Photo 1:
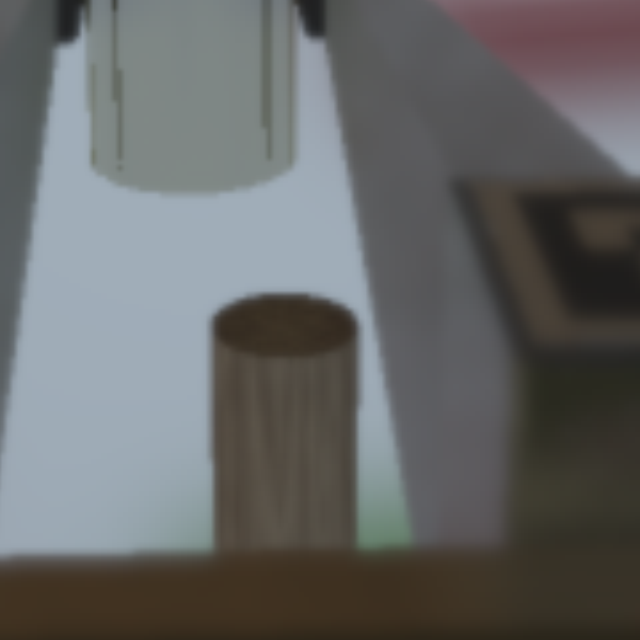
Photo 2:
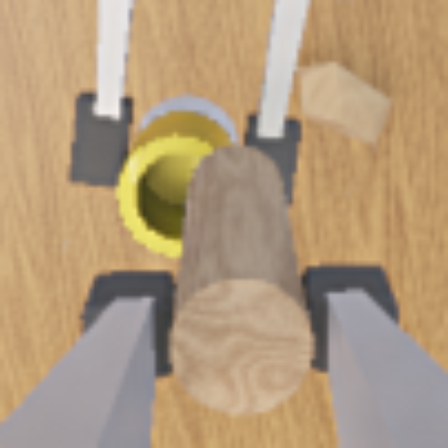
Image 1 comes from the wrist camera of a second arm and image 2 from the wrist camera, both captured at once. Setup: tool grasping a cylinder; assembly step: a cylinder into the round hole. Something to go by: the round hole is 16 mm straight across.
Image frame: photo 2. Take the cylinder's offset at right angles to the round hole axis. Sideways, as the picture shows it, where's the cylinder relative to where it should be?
Too far right
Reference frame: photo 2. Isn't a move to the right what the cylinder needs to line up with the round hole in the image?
No
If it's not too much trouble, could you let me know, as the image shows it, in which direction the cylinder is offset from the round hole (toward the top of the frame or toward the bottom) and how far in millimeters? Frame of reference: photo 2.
Toward the top of the frame, 4 mm
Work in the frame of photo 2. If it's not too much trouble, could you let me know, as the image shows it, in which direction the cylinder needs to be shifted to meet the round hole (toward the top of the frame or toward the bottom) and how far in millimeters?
Toward the bottom of the frame, 4 mm
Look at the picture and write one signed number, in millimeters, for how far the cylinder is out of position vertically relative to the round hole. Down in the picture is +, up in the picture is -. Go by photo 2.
-4 mm
